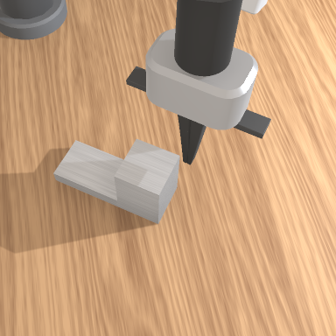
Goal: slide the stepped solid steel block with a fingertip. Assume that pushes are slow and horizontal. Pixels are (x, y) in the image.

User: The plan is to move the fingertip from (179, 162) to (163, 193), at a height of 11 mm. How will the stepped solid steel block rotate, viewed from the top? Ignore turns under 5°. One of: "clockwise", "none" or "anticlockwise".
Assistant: clockwise
